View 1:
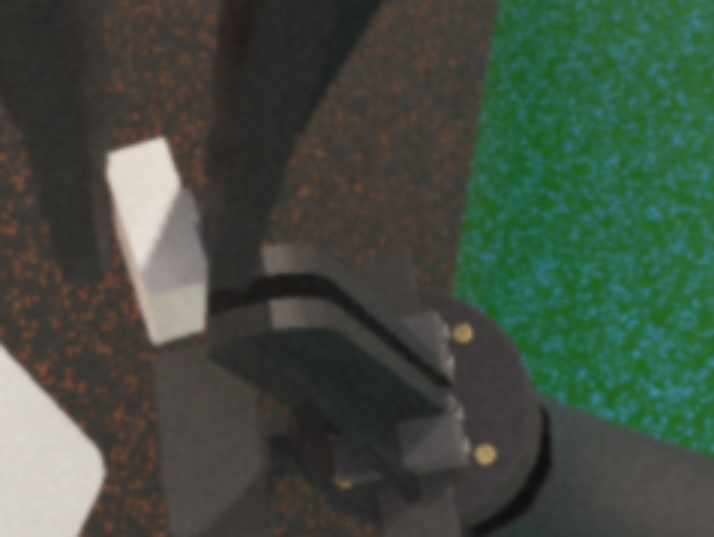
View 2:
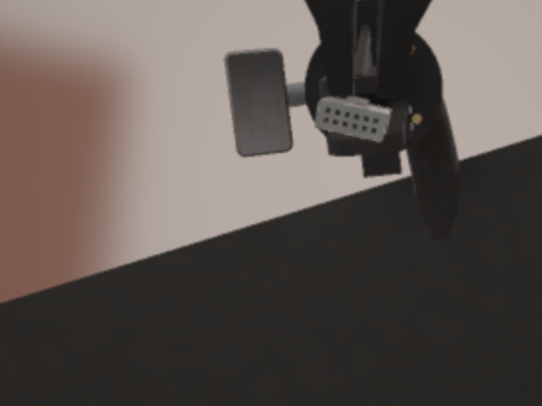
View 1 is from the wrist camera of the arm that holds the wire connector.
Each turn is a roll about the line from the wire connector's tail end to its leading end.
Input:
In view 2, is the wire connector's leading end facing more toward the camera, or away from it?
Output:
Toward

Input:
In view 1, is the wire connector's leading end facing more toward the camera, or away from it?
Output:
Away

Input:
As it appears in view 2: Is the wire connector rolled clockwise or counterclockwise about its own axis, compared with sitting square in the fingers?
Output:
Clockwise
